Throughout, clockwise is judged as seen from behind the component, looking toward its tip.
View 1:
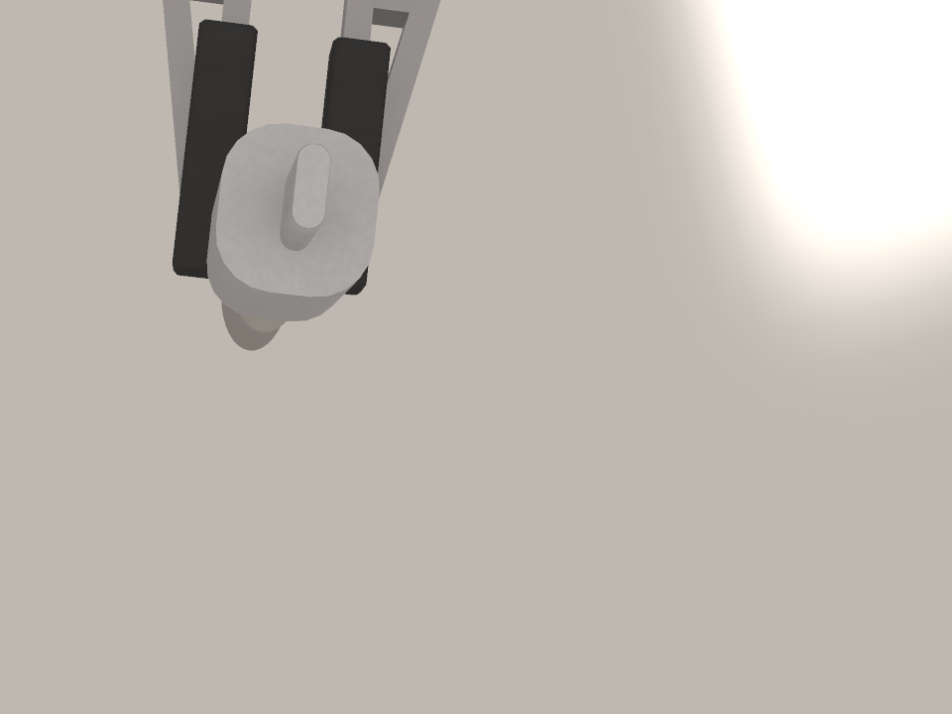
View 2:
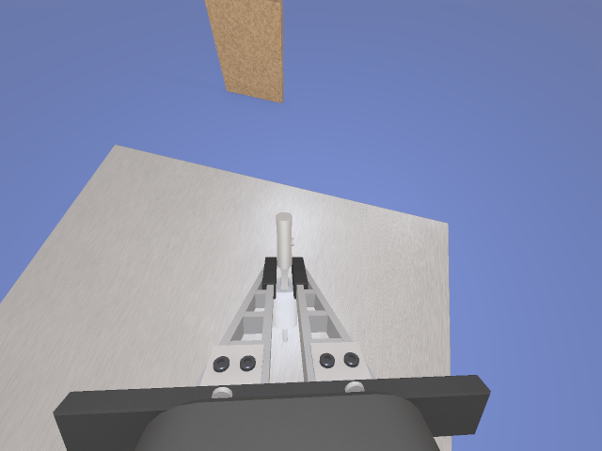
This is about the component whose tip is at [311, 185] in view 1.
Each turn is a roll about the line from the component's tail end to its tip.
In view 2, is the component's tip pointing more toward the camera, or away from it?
away

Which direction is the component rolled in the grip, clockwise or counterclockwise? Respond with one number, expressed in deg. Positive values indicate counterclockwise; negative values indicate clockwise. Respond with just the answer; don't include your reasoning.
0

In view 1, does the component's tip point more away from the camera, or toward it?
toward
